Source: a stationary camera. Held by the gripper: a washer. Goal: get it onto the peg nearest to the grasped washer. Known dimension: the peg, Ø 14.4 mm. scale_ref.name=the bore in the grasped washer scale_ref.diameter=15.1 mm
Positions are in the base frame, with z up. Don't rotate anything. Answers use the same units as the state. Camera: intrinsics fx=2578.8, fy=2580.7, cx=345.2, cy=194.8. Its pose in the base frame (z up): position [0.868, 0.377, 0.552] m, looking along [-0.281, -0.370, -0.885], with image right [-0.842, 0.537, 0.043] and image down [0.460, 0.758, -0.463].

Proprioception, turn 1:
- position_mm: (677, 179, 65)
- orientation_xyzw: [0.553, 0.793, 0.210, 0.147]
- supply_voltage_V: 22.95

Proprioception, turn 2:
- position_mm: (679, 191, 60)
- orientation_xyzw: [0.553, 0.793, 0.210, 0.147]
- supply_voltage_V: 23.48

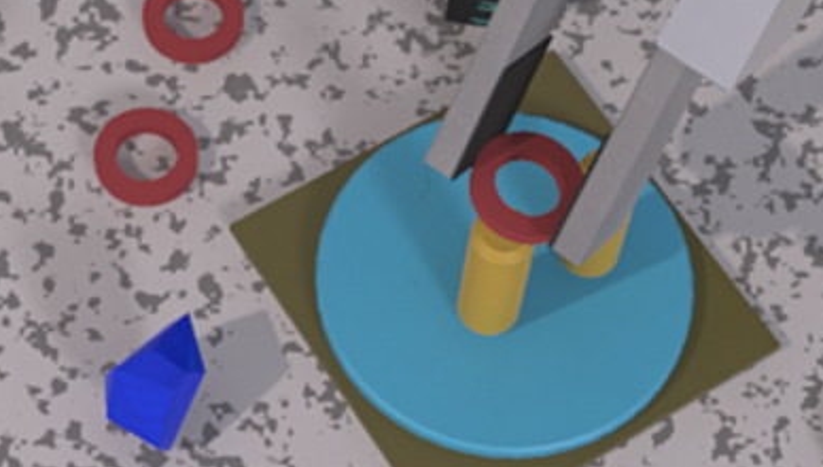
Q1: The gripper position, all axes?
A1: (679, 191, 60)

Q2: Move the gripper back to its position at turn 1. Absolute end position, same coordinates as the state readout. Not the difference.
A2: (677, 179, 65)

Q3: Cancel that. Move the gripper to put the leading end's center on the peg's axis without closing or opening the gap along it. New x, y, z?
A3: (685, 193, 60)
